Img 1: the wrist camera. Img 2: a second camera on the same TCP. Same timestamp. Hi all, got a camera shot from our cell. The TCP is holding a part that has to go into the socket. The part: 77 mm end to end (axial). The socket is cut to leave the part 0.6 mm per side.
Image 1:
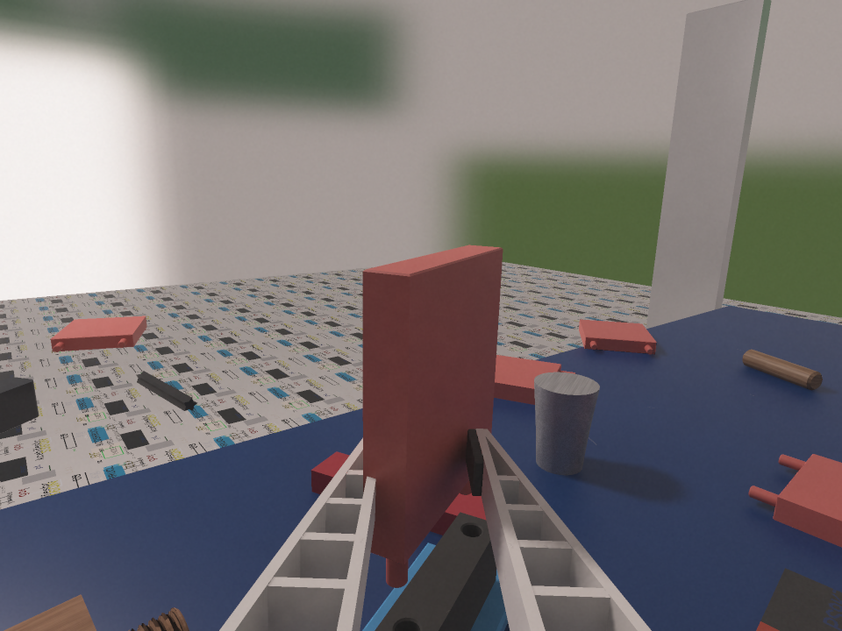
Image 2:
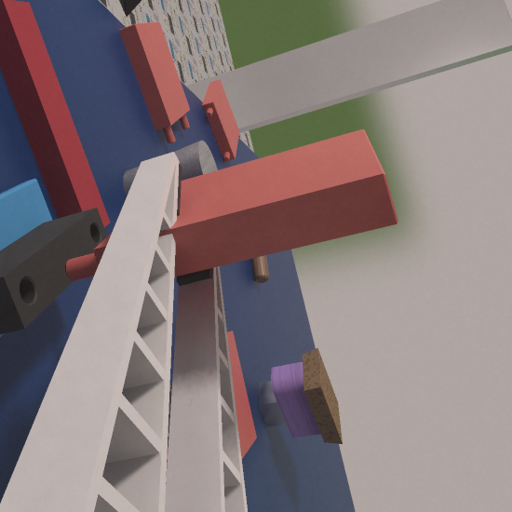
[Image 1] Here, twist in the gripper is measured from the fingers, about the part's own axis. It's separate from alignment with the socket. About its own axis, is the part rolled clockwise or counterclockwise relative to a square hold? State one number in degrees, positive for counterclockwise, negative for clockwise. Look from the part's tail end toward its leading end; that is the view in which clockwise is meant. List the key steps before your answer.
Across its leading end, its midline runs from [427, 527] to [443, 533]
Square in the fingers, that would run from [426, 530] to [444, 530]
So it's rolled about 27° clockwise
So: -27
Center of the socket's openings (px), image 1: [443, 573]
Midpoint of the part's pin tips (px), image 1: [435, 530]
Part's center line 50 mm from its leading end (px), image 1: [441, 359]
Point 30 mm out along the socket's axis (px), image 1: [447, 478]
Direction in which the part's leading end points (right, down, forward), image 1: [-0.03, 0.97, 0.24]
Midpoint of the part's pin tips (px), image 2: [103, 239]
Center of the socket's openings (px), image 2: [66, 258]
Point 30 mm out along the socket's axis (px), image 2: [160, 233]
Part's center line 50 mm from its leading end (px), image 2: [274, 194]
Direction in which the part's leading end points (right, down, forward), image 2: [-0.93, 0.26, 0.26]
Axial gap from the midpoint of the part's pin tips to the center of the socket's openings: 13.6 mm
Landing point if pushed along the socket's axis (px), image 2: [62, 251]
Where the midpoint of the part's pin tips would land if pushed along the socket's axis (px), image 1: [433, 572]
